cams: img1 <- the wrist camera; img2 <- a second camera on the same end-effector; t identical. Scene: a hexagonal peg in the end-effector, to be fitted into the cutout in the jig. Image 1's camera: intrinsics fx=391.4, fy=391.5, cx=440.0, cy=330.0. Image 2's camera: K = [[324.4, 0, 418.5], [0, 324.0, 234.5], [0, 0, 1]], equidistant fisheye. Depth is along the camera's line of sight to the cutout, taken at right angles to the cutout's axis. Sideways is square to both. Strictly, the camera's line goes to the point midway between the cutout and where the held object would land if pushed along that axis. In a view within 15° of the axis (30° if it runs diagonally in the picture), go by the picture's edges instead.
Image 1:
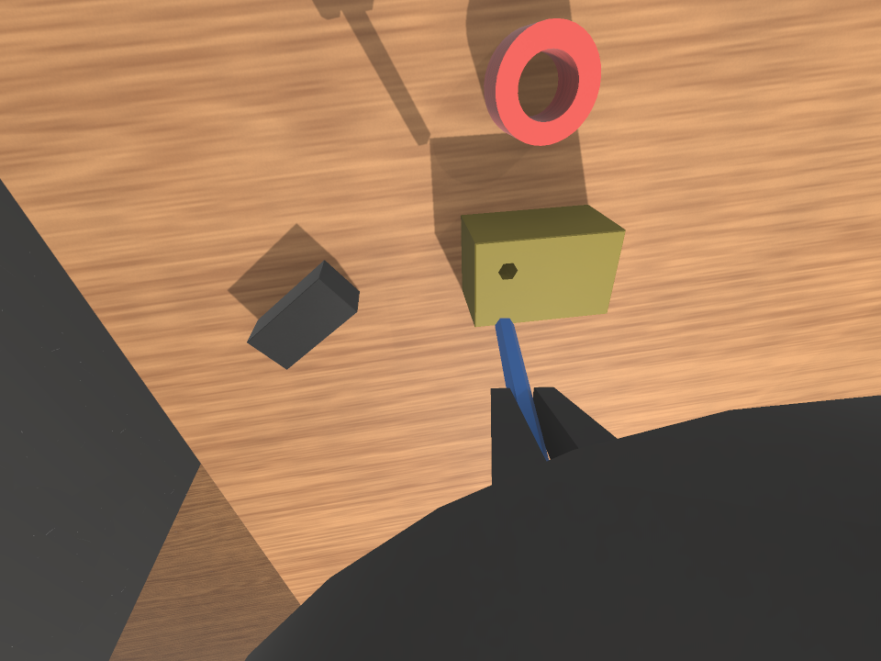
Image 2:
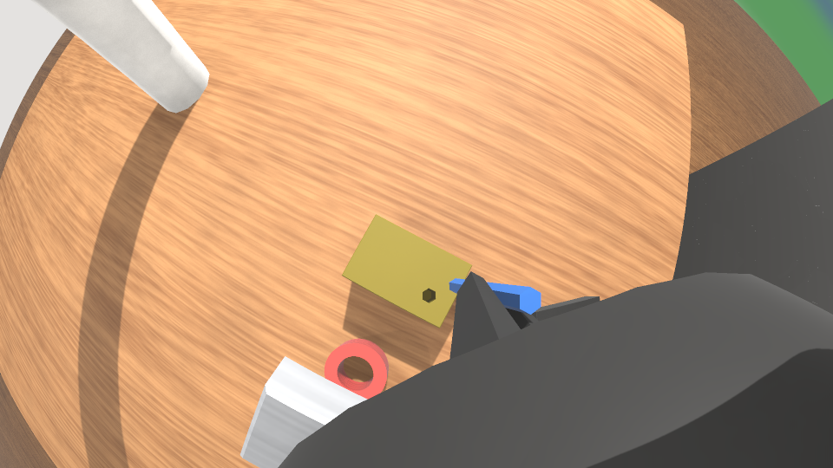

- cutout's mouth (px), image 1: (508, 271)
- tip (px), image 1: (504, 325)
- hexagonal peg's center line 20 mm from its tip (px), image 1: (511, 355)
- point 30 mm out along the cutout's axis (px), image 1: (528, 305)
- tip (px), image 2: (455, 285)
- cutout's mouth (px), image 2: (429, 295)
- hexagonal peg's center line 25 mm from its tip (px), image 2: (470, 288)
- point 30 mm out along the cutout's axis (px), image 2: (433, 296)
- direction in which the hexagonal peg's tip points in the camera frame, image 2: [-0.14, 0.10, 0.98]
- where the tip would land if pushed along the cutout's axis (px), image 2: (449, 286)
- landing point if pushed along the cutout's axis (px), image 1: (489, 293)
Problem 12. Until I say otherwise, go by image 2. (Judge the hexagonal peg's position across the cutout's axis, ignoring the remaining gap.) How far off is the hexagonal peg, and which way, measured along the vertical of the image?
5.3 mm toward the top
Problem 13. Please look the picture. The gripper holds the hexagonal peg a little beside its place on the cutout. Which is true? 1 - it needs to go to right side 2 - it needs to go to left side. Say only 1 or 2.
2
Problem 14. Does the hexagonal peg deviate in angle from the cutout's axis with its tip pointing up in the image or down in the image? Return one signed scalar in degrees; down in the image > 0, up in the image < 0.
-4
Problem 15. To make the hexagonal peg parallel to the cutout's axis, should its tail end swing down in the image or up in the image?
up
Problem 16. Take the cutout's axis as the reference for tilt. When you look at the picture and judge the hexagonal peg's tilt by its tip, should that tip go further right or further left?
The tip should go further right.
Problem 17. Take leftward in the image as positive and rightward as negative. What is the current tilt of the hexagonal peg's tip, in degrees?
6°
